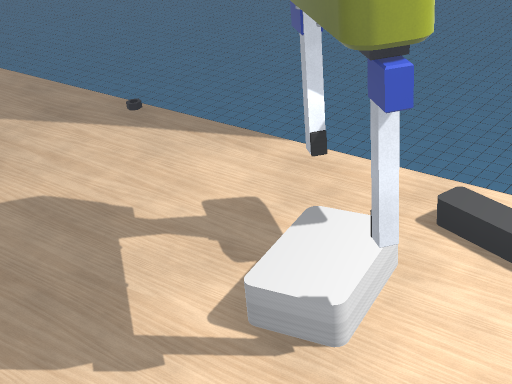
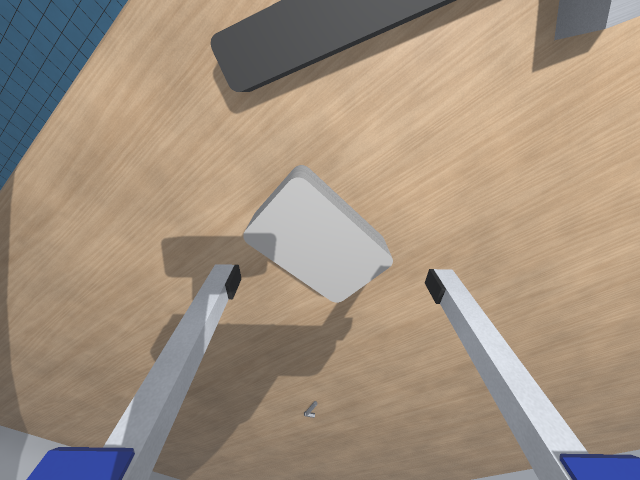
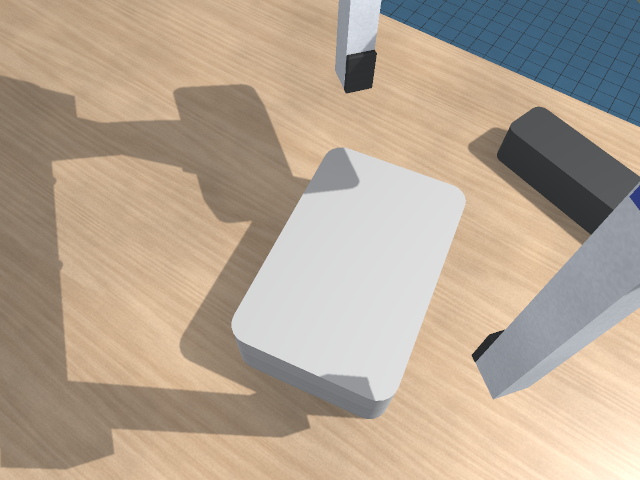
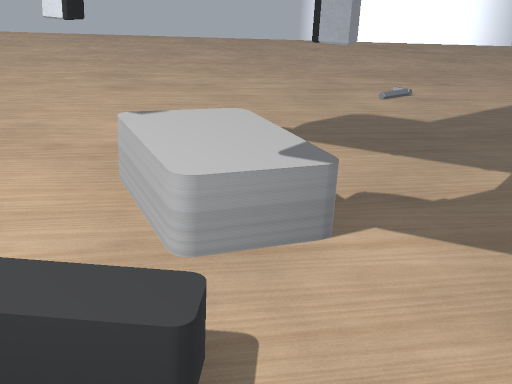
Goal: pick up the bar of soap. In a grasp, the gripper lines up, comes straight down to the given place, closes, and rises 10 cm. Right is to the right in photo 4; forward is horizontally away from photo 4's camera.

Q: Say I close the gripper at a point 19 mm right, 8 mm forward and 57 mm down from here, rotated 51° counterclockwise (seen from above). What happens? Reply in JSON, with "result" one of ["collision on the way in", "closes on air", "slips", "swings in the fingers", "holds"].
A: {"result": "holds"}
